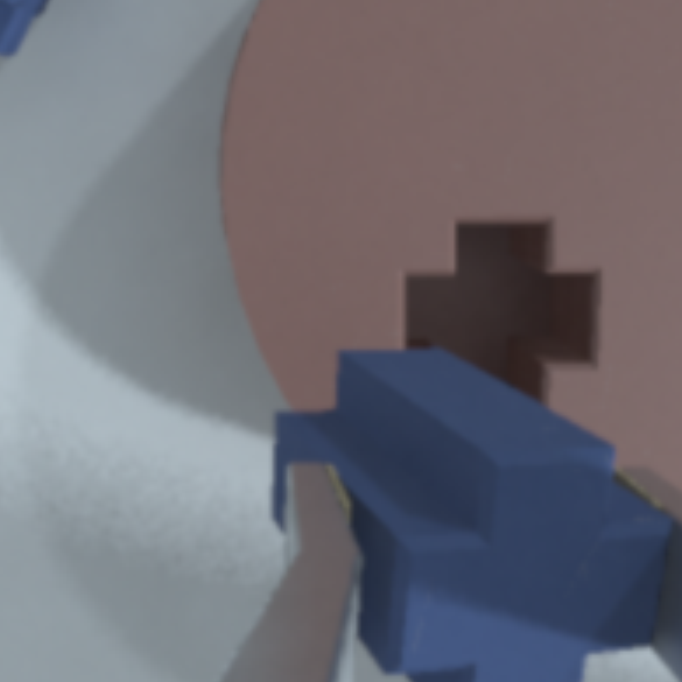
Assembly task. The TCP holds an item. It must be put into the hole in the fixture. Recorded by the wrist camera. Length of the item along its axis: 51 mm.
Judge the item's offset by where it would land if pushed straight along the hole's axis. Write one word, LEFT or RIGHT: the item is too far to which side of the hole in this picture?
LEFT
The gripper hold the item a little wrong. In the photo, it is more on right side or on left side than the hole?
Left side
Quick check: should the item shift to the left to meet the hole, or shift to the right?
It should shift to the right.
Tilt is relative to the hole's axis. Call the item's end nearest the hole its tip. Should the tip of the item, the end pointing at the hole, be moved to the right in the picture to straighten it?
Yes
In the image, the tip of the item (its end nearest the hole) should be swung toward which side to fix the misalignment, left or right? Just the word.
right
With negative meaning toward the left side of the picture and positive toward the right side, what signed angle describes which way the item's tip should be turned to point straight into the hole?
+10.3°
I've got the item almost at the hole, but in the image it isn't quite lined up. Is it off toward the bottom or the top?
bottom
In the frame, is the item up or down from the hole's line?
It's down from the line in the frame.
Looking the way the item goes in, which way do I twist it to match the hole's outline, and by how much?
Counterclockwise, 3.3°
